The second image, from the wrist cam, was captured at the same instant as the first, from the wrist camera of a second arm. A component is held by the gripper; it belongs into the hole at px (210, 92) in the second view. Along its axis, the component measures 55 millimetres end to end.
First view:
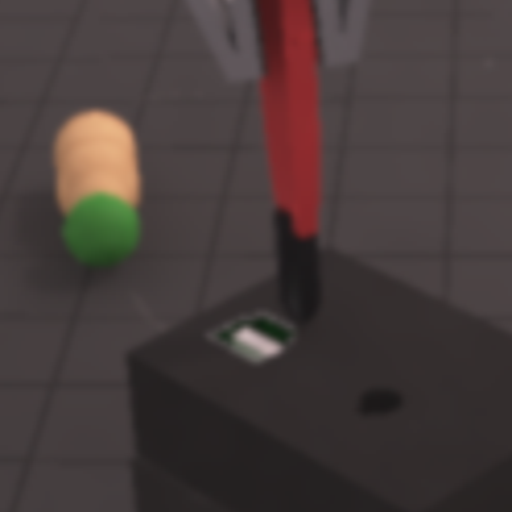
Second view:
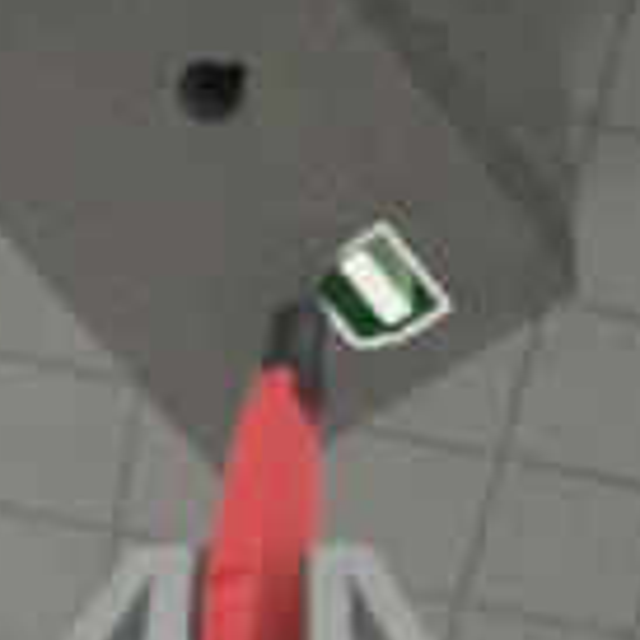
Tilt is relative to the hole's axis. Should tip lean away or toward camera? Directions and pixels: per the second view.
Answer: away

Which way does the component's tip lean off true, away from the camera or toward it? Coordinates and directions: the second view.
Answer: Toward

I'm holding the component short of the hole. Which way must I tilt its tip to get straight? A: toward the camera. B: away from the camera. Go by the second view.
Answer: B

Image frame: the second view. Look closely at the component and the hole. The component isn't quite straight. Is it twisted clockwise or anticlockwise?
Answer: clockwise

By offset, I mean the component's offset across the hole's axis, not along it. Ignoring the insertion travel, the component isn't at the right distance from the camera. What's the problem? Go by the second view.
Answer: It's too far from the camera.

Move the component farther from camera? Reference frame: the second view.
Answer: No

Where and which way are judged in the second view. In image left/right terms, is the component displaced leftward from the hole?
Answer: No
